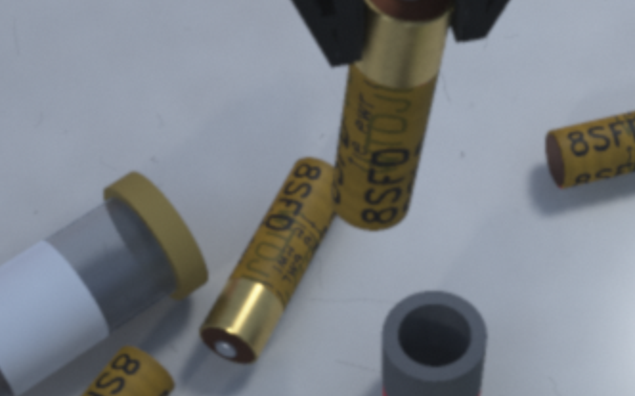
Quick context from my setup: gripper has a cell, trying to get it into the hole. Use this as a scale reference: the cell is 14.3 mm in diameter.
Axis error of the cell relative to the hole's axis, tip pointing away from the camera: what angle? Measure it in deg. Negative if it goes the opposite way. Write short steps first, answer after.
If it were straight, the cell would be seen about 36° from end-on
It's seen about 39° from end-on
Its back end leans 39 - 36 = 3° away from the camera, so its tip points toward the camera
=> -3
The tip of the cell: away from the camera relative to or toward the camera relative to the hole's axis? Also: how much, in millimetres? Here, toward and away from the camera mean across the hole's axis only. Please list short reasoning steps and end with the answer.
Tip at (370, 200), hole at (434, 335)
Gap along the axis ≈ 45.3 mm
Pushed straight in, it lands at (372, 331)
Its miss has a component of 2.1 px away from the camera
Scale that way ≈ 4.15 px/mm
Offset = 2.1 / 4.15 = 0.5 mm
=> Away, 0.5 mm
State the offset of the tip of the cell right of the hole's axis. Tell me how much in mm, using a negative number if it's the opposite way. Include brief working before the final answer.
Tip at (370, 200), hole at (434, 335)
Gap along the axis ≈ 45.3 mm
Pushed straight in, it lands at (372, 331)
Its miss has a component of 62.3 px left
Scale that way ≈ 4.84 px/mm
Offset = 62.3 / 4.84 = 12.9 mm
=> -12.9
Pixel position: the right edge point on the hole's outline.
(471, 335)
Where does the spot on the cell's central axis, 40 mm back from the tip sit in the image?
(399, 38)
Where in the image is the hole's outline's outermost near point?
(434, 367)
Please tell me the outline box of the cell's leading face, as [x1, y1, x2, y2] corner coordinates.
[330, 169, 409, 232]
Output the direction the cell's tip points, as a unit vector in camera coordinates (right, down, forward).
[-0.16, 0.53, 0.84]
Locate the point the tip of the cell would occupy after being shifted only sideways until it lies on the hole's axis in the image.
(442, 204)
